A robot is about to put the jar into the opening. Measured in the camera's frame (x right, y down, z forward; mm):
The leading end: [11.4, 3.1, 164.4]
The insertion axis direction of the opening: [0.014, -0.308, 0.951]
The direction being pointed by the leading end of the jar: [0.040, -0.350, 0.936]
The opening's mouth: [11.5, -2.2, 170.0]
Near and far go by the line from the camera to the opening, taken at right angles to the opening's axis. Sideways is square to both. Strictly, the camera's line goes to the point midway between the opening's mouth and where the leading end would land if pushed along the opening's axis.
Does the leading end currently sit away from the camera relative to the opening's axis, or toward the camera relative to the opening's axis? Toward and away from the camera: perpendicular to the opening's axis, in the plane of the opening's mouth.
Away
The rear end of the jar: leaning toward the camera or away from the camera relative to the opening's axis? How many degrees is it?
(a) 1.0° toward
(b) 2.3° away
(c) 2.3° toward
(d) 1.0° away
b
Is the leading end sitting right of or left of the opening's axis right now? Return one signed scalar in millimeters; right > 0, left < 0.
-0.7
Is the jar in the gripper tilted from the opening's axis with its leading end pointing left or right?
Right
